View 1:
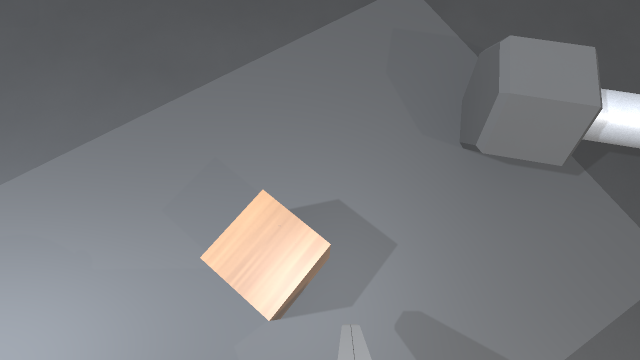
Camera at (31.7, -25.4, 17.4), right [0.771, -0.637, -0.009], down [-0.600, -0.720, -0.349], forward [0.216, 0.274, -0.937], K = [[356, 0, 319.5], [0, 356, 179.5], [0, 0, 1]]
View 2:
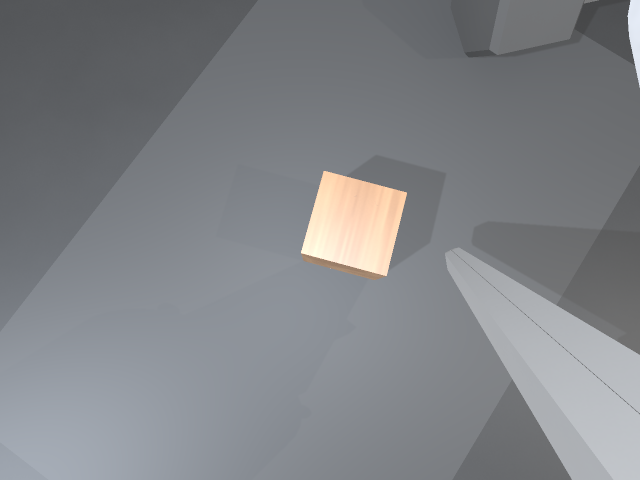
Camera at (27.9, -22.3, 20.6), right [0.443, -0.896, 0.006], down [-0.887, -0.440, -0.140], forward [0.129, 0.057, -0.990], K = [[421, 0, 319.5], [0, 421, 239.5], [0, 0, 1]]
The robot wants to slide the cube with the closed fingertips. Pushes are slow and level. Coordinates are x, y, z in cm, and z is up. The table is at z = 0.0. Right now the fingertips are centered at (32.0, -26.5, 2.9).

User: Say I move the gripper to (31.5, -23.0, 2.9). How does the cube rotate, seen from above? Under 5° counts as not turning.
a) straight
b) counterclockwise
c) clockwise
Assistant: a

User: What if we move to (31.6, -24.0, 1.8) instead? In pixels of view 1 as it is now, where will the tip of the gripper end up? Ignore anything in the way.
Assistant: (302, 286)
